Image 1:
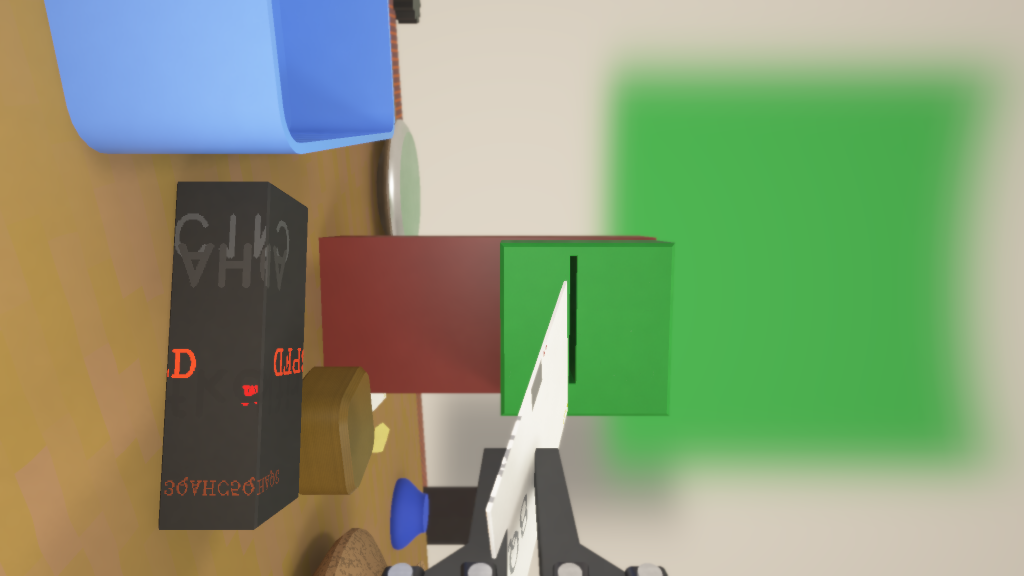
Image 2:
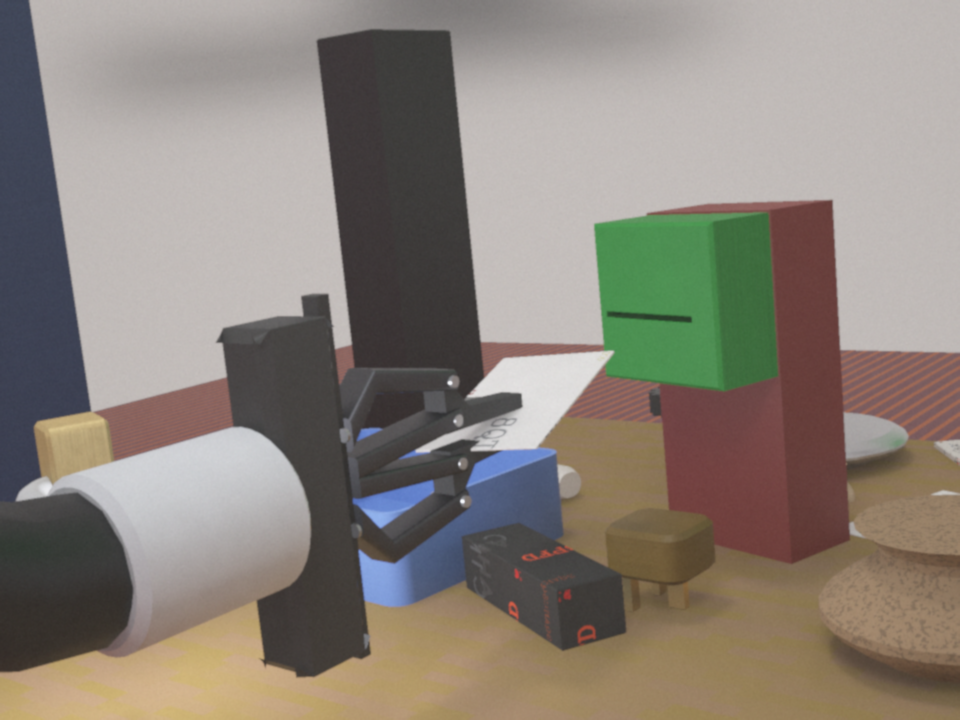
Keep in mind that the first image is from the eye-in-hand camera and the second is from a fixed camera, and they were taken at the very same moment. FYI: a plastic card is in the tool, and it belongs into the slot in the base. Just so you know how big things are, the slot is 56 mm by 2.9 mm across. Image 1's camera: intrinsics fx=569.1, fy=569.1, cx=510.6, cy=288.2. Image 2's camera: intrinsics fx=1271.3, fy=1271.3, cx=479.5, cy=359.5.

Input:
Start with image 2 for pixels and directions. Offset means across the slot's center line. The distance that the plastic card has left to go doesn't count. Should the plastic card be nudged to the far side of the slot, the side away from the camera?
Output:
No
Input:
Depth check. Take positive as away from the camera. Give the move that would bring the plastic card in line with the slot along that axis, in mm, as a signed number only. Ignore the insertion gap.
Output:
-2
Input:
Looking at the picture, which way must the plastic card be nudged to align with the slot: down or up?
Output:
Up
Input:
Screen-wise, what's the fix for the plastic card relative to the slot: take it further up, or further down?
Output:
Take it further up on the screen.
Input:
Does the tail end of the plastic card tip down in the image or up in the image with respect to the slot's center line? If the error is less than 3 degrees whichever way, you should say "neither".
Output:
down
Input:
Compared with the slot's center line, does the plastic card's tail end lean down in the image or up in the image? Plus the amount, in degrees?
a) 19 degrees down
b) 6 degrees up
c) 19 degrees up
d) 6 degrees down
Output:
a
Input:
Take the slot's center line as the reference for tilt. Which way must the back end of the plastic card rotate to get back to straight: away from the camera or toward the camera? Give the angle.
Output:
Away from the camera, 22°
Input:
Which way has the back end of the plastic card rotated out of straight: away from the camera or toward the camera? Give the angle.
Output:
Toward the camera, 22°
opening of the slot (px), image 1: [572, 320]
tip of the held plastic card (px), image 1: [566, 349]
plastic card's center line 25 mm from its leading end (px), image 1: [552, 399]
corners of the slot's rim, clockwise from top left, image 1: [570, 256], [577, 256], [575, 383], [568, 383]
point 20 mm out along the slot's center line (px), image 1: [578, 329]
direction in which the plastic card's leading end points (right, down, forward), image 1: [0.25, -0.51, 0.82]
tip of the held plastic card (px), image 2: [558, 355]
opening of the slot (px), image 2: [647, 317]
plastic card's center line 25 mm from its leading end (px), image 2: [535, 380]
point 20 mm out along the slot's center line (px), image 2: [615, 323]
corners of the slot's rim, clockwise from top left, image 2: [606, 311], [691, 316], [691, 323], [606, 317]
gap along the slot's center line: 0.056 m
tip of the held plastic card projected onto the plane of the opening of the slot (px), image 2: [648, 334]
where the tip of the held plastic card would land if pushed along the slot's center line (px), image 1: [553, 320]
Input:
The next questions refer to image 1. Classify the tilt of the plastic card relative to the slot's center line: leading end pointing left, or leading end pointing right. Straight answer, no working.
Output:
right
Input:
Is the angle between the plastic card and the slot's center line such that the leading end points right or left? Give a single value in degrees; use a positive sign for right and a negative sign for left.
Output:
14
